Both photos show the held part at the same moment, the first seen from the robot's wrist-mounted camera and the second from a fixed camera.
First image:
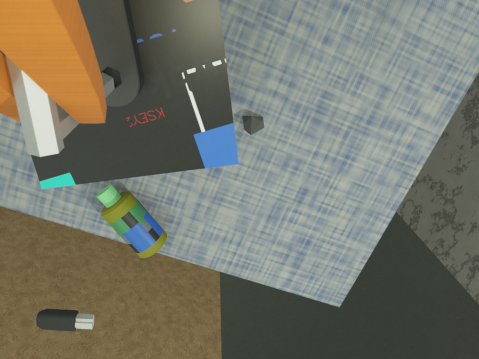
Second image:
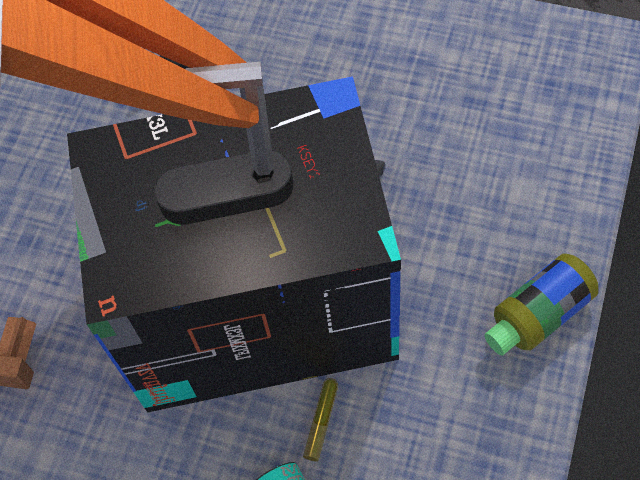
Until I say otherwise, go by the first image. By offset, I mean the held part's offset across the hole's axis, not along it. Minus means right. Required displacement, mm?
-0.9 mm

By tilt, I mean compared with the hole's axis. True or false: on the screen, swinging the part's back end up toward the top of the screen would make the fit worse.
False

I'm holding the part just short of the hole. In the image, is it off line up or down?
down

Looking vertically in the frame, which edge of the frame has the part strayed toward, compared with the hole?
The bottom edge

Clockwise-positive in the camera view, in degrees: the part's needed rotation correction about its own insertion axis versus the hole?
-6°
